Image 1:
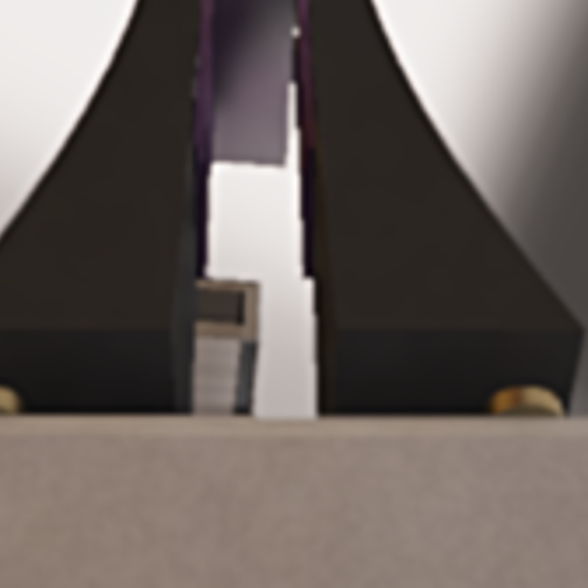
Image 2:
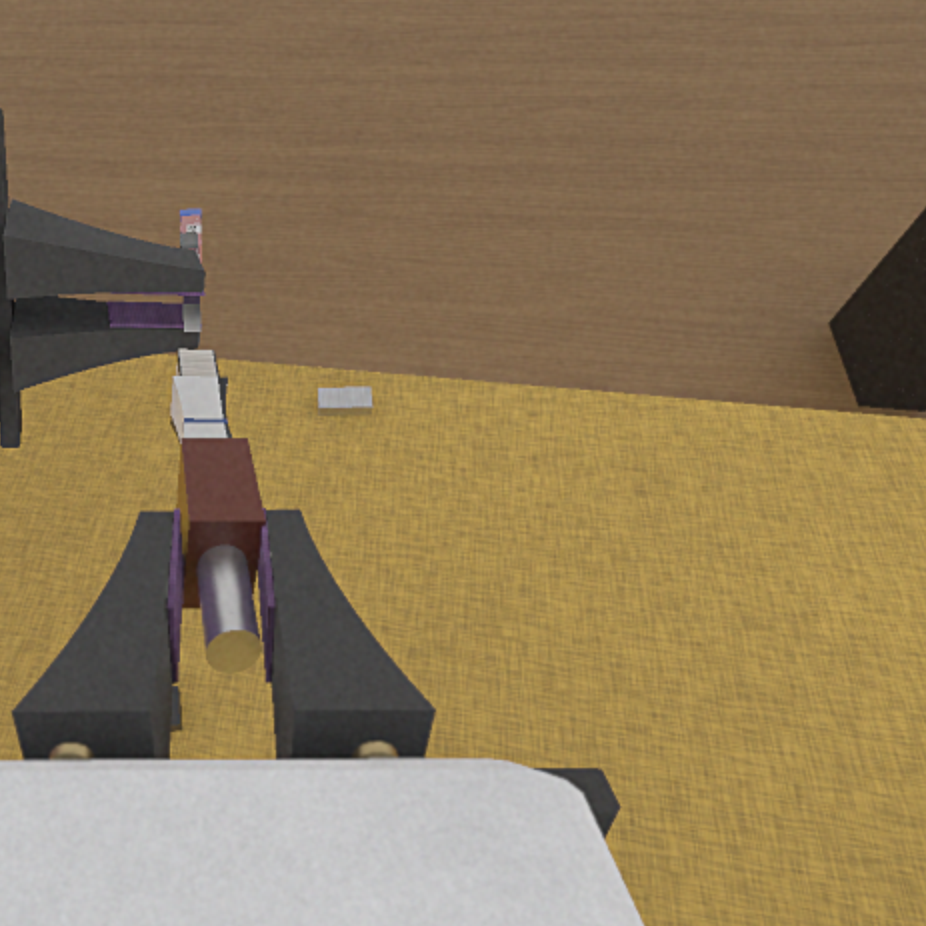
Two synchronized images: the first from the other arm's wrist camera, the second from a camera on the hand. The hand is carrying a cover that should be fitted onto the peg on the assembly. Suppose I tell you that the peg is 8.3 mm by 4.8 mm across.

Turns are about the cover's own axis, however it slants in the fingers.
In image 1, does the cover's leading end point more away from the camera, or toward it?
Toward
